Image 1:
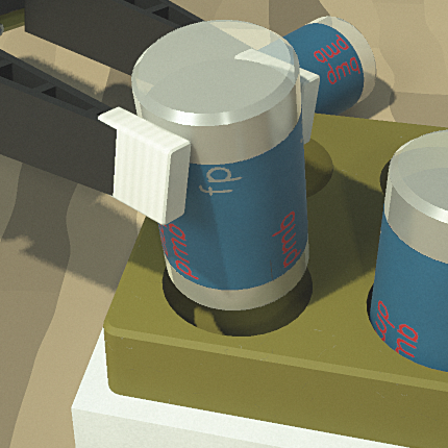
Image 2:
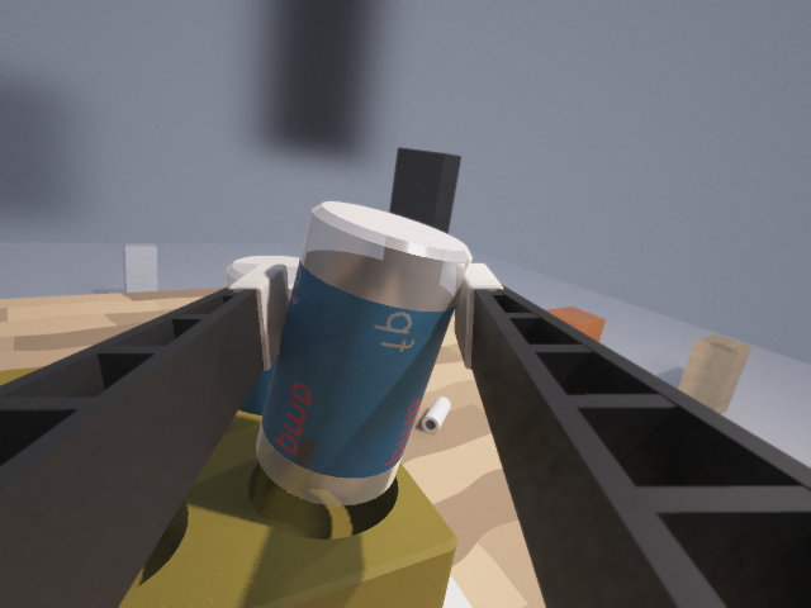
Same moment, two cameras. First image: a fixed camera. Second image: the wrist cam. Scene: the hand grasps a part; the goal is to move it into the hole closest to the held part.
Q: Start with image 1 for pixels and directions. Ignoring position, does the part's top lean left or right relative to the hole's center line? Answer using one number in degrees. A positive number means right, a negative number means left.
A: -6
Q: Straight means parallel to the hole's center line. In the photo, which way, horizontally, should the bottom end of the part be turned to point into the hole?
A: Left
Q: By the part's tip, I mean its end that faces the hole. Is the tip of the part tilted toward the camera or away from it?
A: away
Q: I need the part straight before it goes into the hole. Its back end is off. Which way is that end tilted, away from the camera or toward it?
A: Toward the camera.
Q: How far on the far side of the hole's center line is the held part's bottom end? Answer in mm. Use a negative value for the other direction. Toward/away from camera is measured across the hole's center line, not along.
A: 0.6
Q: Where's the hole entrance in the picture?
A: [236, 281]
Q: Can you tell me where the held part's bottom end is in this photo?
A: [237, 258]
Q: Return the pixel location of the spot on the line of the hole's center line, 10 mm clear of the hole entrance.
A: [237, 255]
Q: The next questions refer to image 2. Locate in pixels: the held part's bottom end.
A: [326, 457]
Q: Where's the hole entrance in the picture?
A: [325, 481]
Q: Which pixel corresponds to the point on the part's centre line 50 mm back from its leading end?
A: [373, 301]
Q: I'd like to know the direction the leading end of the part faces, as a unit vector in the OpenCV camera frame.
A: [-0.29, 0.91, 0.29]
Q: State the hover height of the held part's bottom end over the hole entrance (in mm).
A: 8.5 mm
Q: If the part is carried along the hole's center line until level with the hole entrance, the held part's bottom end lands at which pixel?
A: [324, 481]
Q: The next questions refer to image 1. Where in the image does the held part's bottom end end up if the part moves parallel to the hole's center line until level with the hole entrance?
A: [236, 280]
